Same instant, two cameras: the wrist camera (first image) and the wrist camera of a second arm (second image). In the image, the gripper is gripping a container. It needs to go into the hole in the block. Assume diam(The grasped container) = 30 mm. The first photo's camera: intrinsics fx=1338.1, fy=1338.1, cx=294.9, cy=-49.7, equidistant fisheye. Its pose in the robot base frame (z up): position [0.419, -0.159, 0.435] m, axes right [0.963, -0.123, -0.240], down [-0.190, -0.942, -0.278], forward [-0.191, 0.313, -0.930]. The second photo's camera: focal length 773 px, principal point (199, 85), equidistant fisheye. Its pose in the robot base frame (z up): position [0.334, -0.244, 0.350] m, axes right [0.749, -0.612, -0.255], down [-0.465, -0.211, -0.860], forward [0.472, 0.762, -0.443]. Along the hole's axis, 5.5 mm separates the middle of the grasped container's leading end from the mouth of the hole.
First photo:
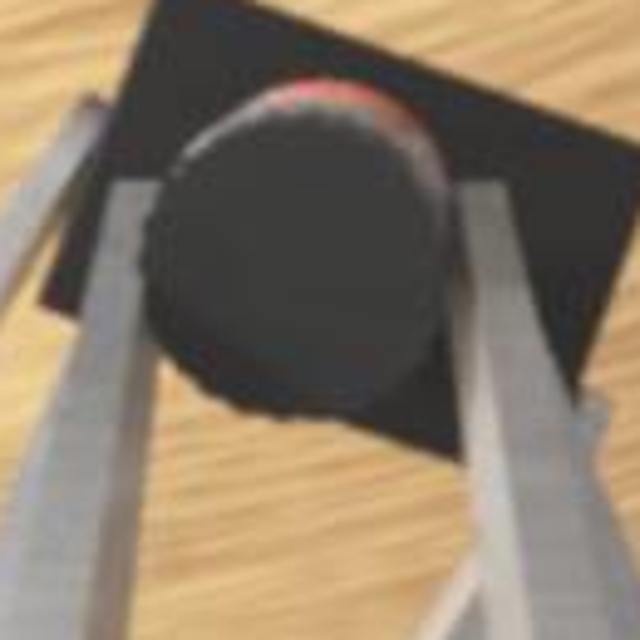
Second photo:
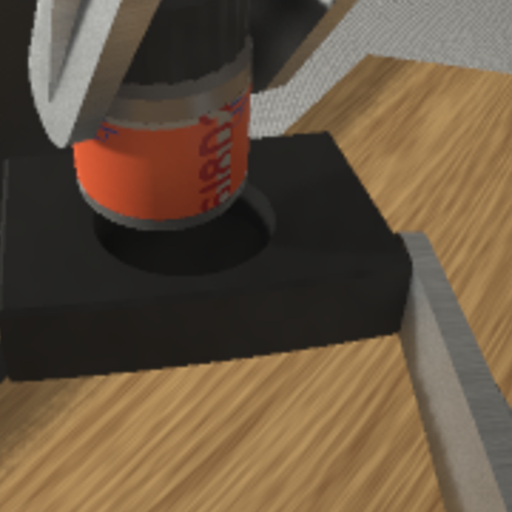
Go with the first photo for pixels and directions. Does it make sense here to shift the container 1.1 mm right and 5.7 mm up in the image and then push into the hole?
No. That move goes the wrong way. Swing the container's back end 5° right and 7° up in the image, pivoting on its leading end. Move the container 1.1 mm right and 5.7 mm down in the image. Then guide it straight in.
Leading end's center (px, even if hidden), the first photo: (324, 204)
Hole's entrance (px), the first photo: (333, 248)
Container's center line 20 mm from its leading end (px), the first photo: (310, 232)
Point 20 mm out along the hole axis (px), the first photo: (336, 258)
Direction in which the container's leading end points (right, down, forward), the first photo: [0.10, 0.04, 0.99]
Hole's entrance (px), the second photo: (184, 217)
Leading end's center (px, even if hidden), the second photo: (162, 178)
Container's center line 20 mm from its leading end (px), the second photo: (158, 86)
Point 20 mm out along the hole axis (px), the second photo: (183, 118)
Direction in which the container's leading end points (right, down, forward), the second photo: [0.00, 0.82, 0.58]
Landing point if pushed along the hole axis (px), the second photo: (163, 203)
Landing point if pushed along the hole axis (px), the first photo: (324, 203)
